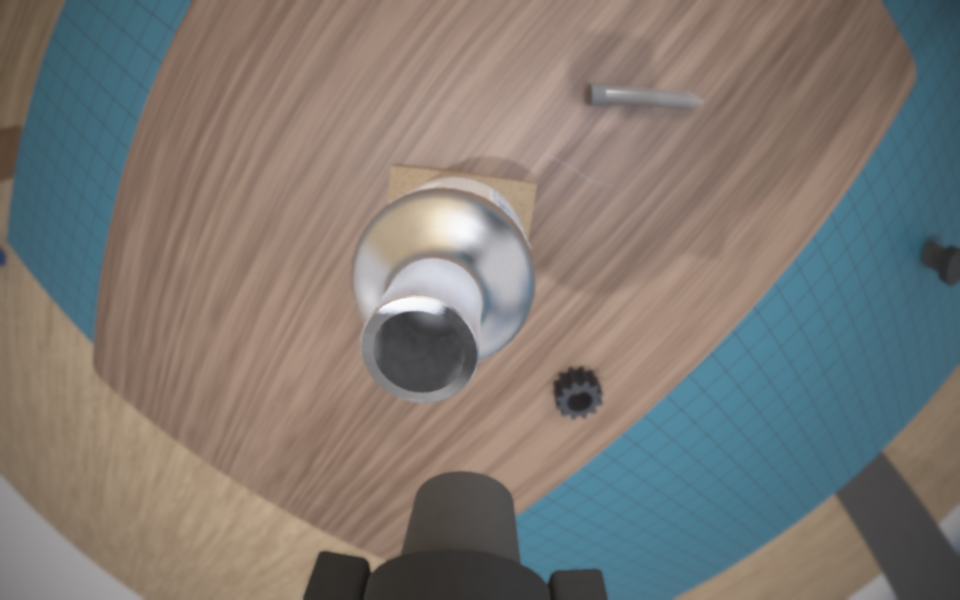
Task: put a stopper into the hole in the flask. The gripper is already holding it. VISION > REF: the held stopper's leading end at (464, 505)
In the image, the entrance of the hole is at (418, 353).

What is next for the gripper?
Shift the stopper 14 mm left and 15 mm to the near side. Then guide it straight in.

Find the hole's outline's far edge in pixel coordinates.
(413, 391)

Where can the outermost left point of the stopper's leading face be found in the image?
(415, 497)

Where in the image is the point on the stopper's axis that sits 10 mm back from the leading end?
(461, 548)

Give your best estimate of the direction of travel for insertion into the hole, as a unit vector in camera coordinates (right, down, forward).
[0.02, -0.35, 0.94]

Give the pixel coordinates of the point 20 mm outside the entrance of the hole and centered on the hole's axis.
(401, 405)

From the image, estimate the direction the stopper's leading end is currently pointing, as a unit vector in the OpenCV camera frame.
[0.02, -0.35, 0.94]

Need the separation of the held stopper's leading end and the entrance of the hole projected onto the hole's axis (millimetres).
27

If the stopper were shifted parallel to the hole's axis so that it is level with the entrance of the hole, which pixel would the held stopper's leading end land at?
(469, 419)

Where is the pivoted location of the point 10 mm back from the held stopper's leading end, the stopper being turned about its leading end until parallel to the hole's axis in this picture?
(461, 548)
